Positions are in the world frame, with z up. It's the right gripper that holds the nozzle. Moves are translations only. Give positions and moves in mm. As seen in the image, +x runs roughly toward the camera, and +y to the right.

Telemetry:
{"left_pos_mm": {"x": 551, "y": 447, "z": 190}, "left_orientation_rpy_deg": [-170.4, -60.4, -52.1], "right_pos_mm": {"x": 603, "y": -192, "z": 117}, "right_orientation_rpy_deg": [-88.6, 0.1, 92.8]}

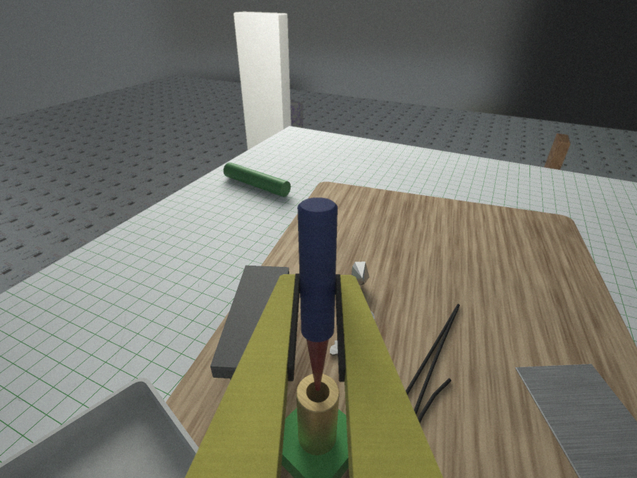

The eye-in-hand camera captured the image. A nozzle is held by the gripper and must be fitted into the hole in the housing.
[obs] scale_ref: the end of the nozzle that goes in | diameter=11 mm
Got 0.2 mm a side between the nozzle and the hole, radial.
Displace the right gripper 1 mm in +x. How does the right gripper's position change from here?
{"x": 1, "y": 0, "z": 0}

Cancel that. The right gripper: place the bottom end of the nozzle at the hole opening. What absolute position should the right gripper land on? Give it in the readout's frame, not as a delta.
{"x": 604, "y": -192, "z": 117}

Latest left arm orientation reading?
[-170.4, -60.4, -52.1]
